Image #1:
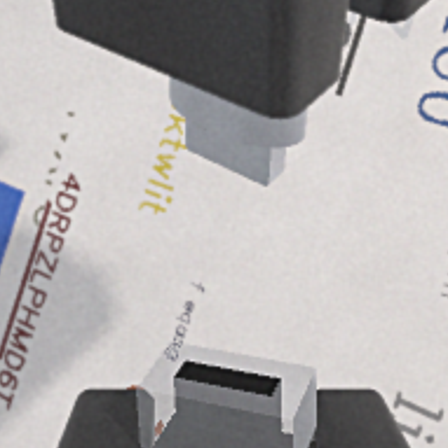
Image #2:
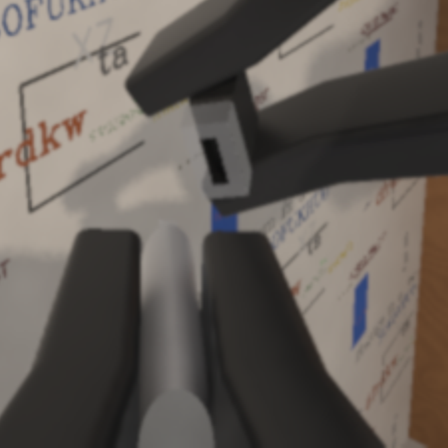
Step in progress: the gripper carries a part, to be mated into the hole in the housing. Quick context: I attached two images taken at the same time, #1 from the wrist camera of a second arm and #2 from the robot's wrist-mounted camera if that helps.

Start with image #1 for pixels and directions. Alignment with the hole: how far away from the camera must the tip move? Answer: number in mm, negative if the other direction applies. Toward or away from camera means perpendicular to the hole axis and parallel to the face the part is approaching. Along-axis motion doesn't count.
-4.4
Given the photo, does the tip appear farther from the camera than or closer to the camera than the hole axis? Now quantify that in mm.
4.4 mm farther
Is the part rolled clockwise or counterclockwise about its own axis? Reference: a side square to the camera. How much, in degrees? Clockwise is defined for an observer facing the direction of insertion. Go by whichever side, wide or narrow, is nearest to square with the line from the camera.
33 degrees clockwise
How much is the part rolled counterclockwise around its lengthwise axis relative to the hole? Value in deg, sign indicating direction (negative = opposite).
-16
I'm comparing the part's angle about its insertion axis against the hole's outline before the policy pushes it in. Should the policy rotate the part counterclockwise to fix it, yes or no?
Yes.
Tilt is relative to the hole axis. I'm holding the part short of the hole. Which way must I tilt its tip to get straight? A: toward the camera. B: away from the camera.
A
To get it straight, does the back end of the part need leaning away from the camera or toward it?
Away from the camera
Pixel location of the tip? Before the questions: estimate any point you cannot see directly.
[233, 161]
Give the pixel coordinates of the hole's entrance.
[227, 377]
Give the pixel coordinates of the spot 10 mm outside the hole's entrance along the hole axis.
[223, 278]
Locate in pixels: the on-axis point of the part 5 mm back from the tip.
[235, 115]
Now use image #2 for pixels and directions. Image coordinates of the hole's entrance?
[214, 161]
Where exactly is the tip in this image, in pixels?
[166, 247]
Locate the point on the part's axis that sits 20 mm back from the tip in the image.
[171, 338]
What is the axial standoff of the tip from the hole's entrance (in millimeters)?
19.1
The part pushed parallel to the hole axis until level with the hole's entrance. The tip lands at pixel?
[188, 166]
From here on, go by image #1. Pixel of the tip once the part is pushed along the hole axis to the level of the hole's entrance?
[239, 350]
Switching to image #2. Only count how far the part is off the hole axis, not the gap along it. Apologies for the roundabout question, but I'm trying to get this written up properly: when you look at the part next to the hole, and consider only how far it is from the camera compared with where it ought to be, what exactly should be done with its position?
Move it closer to the camera
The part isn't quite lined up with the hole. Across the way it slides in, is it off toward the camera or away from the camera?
away
